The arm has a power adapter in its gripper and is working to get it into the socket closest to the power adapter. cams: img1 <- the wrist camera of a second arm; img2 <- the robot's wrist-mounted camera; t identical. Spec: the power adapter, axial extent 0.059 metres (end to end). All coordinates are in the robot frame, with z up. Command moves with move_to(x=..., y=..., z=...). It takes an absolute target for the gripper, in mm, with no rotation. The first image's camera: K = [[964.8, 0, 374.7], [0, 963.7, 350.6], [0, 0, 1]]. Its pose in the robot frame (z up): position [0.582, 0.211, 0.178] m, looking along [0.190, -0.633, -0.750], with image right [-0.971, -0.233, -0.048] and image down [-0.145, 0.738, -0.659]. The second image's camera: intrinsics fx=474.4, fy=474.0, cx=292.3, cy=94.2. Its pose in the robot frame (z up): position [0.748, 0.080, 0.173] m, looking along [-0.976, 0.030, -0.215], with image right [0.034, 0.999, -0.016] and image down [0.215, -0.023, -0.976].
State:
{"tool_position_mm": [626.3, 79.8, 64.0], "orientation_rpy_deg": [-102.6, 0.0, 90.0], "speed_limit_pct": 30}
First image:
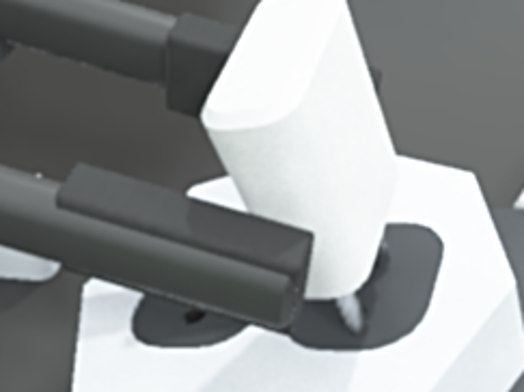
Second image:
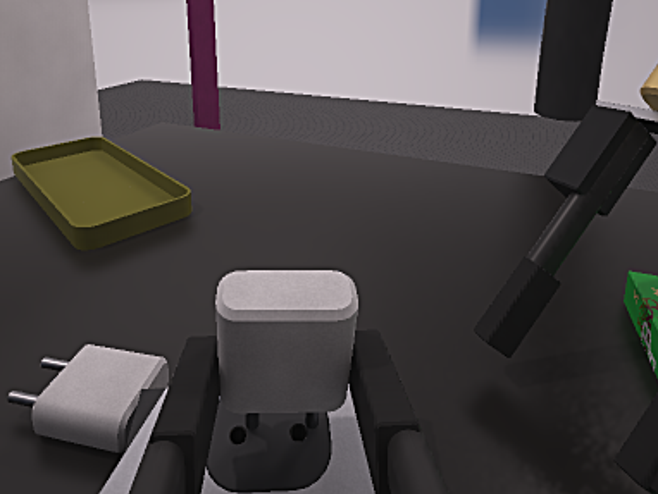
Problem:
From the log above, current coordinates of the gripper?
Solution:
[626.3, 79.8, 64.0]
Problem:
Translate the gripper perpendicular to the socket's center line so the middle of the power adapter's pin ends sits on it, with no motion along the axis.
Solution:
move_to(x=628.9, y=75.4, z=63.5)
